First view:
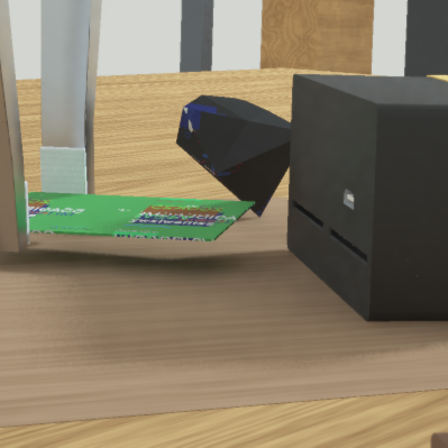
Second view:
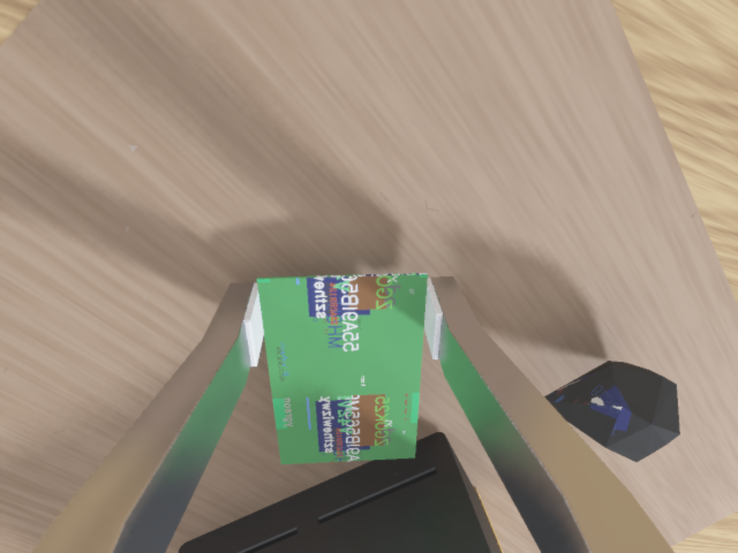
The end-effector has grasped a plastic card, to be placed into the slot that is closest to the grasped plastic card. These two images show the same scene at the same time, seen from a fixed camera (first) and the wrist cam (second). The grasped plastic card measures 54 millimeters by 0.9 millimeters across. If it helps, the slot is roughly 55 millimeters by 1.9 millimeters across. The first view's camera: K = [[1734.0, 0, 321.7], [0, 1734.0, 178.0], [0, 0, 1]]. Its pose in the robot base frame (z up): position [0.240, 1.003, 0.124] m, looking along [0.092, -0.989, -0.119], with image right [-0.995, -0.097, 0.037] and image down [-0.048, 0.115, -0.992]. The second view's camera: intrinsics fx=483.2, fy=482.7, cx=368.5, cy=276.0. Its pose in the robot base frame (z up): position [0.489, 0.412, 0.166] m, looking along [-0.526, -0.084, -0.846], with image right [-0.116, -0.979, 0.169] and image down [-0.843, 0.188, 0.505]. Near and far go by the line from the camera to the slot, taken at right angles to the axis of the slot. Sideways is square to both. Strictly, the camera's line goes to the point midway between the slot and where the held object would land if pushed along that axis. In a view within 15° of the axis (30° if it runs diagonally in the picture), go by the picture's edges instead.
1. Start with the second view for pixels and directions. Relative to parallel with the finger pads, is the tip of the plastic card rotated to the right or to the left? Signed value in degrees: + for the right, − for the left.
0

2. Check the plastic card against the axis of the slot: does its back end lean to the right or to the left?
right

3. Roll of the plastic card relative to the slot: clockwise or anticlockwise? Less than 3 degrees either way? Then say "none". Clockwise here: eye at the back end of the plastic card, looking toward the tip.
clockwise

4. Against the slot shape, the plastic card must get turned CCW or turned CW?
CCW

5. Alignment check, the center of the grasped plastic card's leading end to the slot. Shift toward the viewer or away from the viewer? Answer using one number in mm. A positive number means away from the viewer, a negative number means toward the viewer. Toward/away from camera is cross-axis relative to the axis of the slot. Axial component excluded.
-2.5

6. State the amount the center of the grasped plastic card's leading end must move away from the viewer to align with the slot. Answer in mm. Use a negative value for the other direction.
-2.5
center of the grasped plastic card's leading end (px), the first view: (235, 220)
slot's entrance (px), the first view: (307, 214)
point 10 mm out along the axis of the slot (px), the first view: (278, 214)
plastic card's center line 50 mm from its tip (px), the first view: (98, 214)
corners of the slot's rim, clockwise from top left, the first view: (293, 201), (322, 223), (322, 229), (293, 206)
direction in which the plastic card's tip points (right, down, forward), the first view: [0.98, 0.04, -0.22]
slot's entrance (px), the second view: (376, 495)
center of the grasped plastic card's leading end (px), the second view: (348, 460)
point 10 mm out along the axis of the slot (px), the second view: (367, 483)
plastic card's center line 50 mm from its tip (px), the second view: (345, 364)
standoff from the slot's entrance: 25.2 mm
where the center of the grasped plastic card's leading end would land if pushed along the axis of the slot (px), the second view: (372, 492)
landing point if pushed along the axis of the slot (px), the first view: (307, 221)
